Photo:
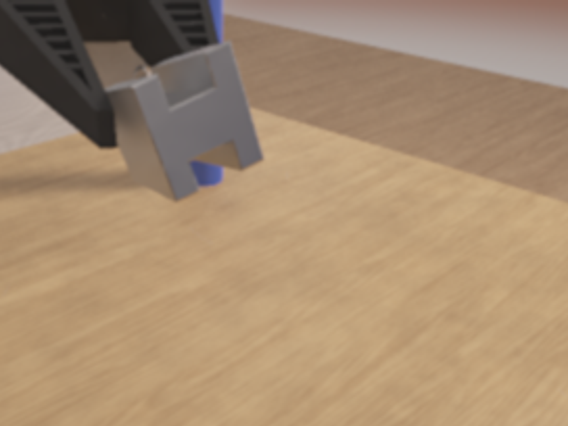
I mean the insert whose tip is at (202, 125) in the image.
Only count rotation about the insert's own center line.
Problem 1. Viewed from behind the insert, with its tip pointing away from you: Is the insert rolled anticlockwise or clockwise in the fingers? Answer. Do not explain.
clockwise

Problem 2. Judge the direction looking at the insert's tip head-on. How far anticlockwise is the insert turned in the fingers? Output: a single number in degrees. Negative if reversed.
18

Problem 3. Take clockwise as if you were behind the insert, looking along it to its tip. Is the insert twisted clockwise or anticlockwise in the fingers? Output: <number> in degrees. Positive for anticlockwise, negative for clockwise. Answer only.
-18

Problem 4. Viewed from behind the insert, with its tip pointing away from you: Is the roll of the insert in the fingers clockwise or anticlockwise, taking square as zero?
clockwise
